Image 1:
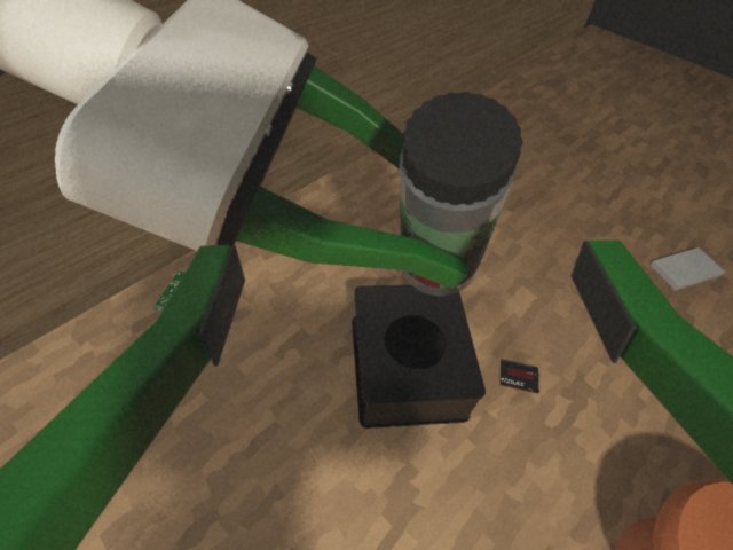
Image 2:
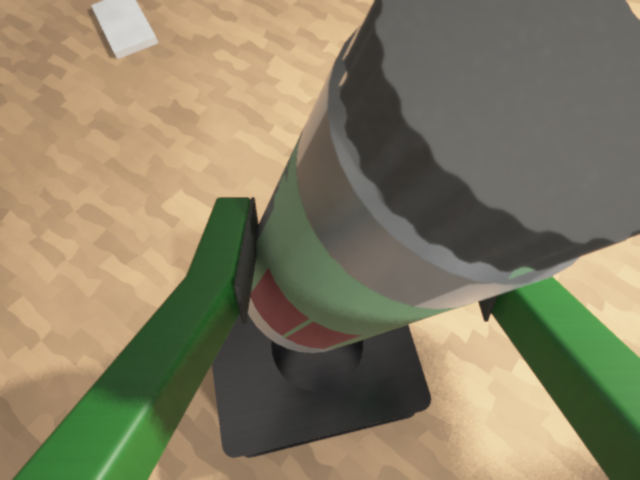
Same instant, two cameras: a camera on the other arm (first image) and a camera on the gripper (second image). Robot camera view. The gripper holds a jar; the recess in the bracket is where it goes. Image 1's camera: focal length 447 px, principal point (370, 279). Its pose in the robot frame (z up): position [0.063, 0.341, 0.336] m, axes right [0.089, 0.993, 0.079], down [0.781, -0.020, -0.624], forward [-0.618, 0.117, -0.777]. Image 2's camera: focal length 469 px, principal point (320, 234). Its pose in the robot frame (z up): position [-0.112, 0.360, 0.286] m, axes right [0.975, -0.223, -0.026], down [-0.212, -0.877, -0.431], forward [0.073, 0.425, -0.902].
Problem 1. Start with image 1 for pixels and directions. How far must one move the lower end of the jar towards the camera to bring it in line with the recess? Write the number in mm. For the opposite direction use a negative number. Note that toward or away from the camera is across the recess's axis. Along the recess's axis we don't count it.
0
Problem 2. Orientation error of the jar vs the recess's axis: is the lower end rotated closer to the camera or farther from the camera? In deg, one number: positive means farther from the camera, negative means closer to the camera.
18
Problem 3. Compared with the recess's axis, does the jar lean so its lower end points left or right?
right
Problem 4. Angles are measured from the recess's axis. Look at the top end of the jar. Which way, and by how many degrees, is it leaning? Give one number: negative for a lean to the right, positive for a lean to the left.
+3°
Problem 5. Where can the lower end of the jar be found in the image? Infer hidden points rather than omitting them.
(438, 260)
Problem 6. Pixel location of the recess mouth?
(415, 341)
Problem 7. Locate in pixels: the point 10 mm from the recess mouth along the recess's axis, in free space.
(417, 334)
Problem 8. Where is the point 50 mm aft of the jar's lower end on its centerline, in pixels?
(446, 219)
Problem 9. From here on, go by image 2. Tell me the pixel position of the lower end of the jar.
(308, 282)
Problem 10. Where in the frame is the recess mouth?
(317, 342)
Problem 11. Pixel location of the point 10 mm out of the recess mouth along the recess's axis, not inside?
(316, 338)
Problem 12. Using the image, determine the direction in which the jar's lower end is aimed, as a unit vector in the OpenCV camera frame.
[-0.28, 0.32, 0.90]
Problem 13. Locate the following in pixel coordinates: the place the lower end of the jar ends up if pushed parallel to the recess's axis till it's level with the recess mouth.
(317, 343)
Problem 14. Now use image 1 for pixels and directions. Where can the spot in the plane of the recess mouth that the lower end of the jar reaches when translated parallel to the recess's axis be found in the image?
(414, 341)
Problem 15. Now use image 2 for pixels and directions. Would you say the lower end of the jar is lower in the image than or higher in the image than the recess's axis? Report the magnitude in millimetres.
0 mm
